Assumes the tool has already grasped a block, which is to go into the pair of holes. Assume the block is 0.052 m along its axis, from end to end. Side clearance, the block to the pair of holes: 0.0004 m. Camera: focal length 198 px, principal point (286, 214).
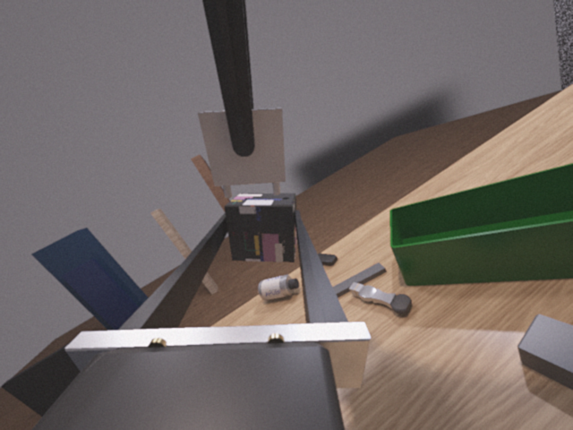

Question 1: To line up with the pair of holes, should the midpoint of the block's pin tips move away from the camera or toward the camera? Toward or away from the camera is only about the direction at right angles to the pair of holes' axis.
away
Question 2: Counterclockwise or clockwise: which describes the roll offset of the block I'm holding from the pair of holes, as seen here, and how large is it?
Counterclockwise, 10°.
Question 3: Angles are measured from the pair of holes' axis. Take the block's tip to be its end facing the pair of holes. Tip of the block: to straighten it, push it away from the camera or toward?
Toward
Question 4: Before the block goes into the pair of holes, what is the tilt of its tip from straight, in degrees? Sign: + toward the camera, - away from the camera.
-9°
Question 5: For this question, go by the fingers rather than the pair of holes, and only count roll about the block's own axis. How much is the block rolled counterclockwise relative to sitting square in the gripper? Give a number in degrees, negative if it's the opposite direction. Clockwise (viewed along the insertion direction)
0
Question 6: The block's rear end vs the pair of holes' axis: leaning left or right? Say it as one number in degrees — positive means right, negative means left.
-2
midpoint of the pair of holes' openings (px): (266, 198)
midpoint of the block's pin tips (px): (252, 195)
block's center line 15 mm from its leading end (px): (250, 174)
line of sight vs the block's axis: 67°
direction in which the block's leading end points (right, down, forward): [0.04, 0.87, 0.49]
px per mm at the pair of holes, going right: 1.2
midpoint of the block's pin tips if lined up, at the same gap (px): (265, 186)
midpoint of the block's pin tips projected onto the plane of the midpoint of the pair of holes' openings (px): (254, 209)
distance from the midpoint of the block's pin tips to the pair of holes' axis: 30.5 mm
